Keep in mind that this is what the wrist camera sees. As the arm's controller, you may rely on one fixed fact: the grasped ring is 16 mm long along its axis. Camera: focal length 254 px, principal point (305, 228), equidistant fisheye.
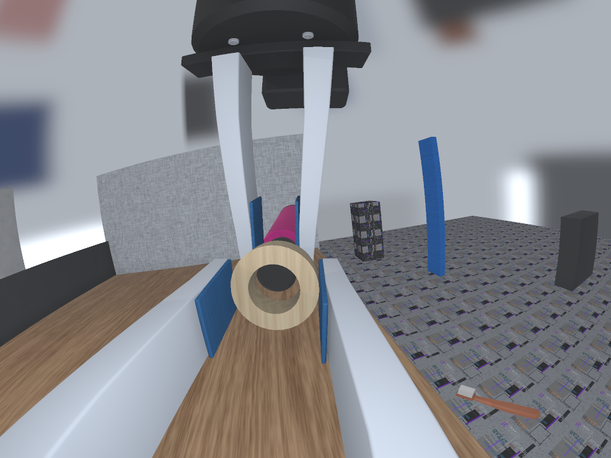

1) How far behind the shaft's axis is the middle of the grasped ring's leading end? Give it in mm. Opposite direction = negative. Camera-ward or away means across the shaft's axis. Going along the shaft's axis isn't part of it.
-0.6

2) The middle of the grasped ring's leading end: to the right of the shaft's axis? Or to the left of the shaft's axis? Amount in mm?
1.9 mm right

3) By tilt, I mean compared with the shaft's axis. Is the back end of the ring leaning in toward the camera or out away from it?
toward

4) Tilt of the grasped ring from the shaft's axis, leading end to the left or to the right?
right

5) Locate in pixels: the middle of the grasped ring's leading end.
(278, 279)

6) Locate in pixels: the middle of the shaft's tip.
(275, 275)

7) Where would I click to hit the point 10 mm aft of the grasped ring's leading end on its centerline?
(275, 285)

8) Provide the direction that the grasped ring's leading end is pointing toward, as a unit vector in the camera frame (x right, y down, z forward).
[0.02, -0.07, 1.00]

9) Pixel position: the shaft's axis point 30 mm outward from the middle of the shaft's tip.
(265, 309)

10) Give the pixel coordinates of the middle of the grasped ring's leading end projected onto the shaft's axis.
(274, 279)

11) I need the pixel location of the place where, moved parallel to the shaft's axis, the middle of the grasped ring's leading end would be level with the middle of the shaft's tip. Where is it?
(279, 275)

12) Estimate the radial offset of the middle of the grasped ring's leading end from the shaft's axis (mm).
1.9
